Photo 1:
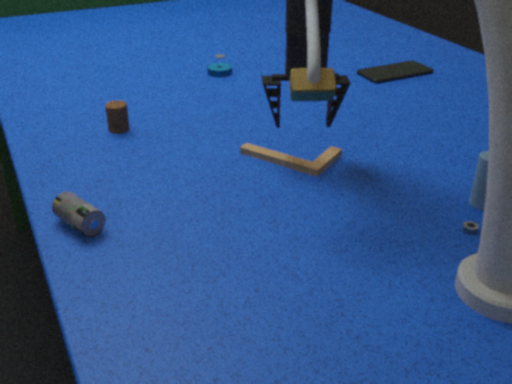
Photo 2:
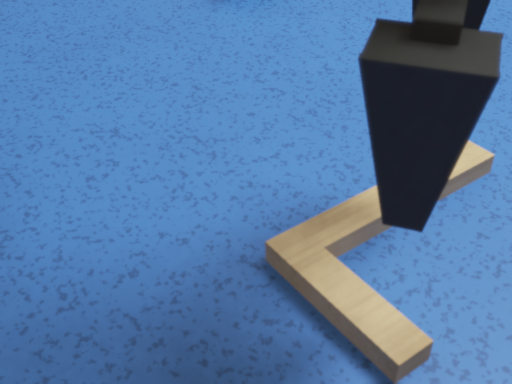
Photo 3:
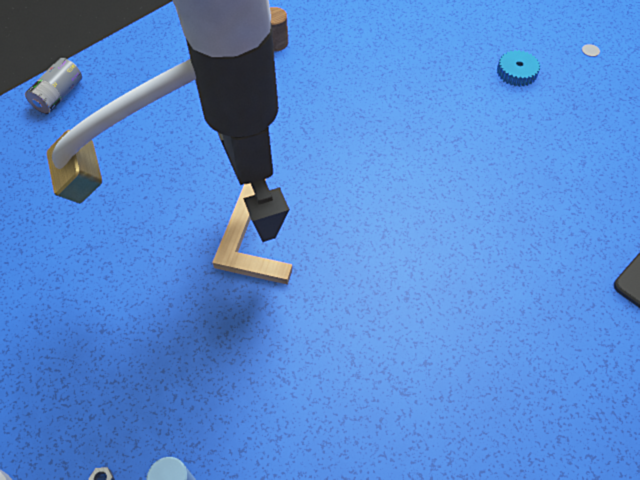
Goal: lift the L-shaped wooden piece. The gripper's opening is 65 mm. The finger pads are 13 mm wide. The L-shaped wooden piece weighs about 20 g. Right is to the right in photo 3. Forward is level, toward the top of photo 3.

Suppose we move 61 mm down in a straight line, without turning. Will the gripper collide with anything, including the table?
Yes
